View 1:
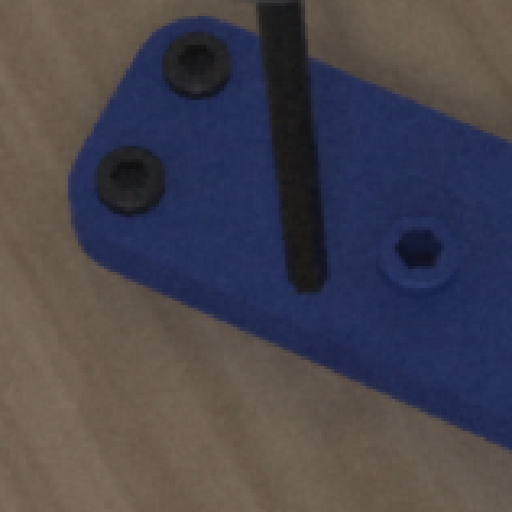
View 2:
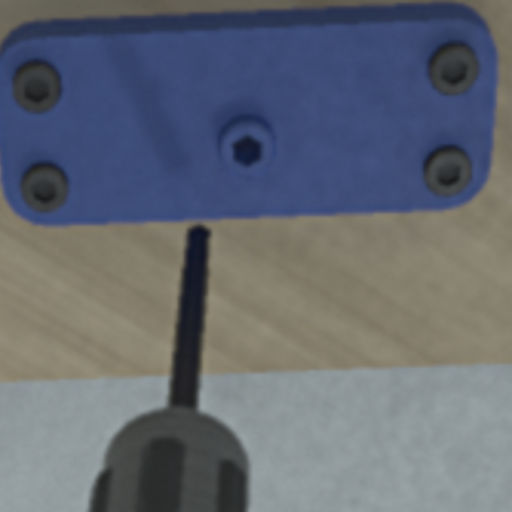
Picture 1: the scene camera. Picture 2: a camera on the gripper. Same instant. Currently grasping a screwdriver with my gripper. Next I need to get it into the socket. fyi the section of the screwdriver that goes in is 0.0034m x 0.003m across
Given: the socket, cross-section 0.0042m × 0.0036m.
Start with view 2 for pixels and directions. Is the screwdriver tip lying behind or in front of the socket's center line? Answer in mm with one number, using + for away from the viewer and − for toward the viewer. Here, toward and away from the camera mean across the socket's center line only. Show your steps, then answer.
View 2: tip at (198,235), socket at (247,151)
View 1: tip at (308,278), socket at (418,248)
Let g be the gap along the axis, d the offset away from view 2's camera, and s the offset to the right in view 2
s ≈ -6.5 mm
In view 2 it looks 9.1 mm out along the axis: 0.39 g + 0.92 d + 0.03 s = 9.1
In view 1 it looks -3.2 mm out along the axis: 0.45 g - 0.84 d - 0.3 s = -3.2
Solving: g = 4.1 mm, d = 8.3 mm
Final answer: 8.3

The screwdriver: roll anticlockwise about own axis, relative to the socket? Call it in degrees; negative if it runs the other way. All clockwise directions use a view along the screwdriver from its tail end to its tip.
-3
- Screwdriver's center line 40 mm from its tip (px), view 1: (281,24)
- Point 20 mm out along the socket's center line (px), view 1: (426,134)
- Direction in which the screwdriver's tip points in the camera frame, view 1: [0.08, 0.52, 0.85]
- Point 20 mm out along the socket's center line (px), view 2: (253,222)
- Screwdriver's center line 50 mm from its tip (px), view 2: (178,447)
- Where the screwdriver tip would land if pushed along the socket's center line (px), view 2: (198,219)
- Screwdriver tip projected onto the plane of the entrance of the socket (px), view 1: (308,301)

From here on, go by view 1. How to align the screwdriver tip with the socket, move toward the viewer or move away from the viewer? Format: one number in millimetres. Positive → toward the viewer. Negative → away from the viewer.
-5.4

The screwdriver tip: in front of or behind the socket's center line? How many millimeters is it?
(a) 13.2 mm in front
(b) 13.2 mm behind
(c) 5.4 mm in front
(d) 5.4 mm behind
c
